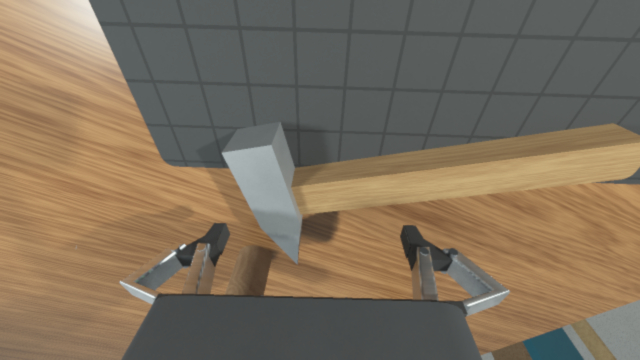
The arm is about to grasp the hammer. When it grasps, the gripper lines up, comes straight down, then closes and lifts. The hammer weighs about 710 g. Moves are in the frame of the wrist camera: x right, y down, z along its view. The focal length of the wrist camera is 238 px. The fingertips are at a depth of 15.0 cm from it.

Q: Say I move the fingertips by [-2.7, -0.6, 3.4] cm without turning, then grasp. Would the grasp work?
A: Yes.

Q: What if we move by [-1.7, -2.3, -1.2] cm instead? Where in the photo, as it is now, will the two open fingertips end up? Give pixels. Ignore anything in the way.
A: [191, 193] and [378, 194]

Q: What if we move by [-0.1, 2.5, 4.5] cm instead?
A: [248, 247] and [380, 249]

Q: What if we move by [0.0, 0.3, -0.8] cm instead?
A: [223, 236] and [406, 239]

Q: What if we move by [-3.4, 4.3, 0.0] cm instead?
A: [175, 296] and [346, 300]
